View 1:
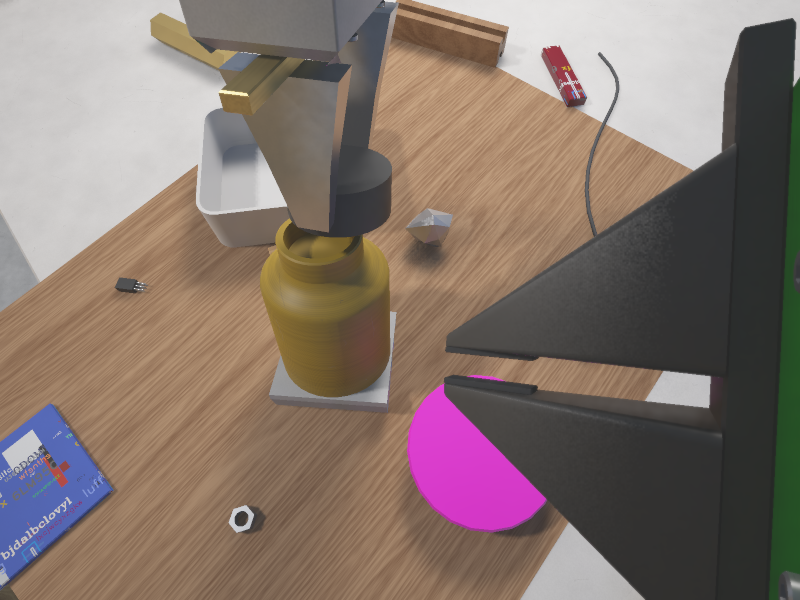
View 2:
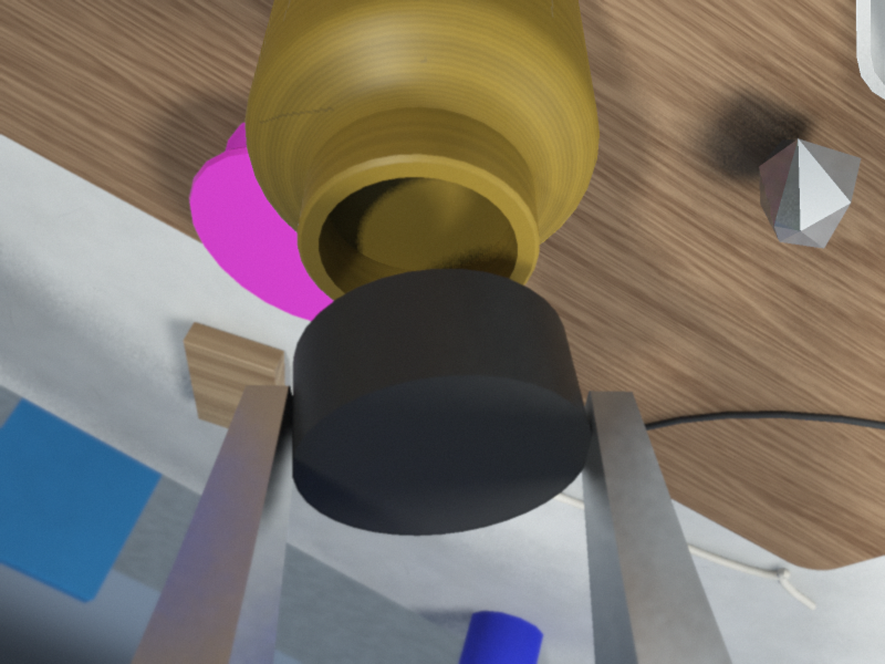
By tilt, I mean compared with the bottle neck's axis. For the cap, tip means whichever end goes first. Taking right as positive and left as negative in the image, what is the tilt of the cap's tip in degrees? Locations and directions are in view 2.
-7°
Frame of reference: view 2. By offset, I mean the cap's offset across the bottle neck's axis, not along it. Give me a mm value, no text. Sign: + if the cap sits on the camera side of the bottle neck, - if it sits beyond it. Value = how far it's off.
-11.6
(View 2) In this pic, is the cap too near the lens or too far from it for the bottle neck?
Too far
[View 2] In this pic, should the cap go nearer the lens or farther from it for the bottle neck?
Nearer
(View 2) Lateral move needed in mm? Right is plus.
-3.0 mm
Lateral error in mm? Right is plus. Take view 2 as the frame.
3.0 mm
